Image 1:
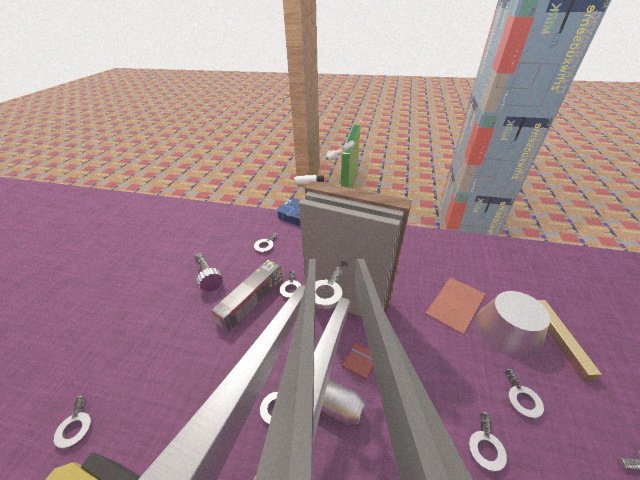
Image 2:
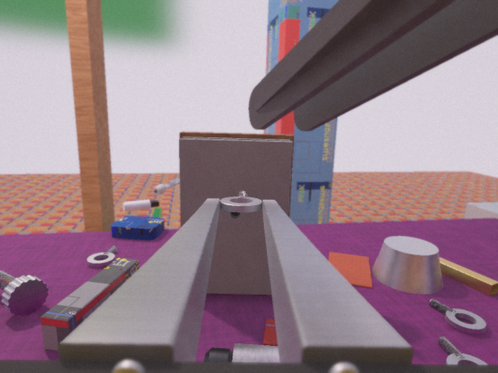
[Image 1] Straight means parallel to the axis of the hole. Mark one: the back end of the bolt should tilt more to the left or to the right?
right
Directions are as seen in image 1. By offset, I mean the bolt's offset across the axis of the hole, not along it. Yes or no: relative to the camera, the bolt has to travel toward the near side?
No
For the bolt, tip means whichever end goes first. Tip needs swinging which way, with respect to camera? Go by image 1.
Toward the camera.
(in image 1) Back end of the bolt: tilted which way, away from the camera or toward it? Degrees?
Toward the camera, 2.7°
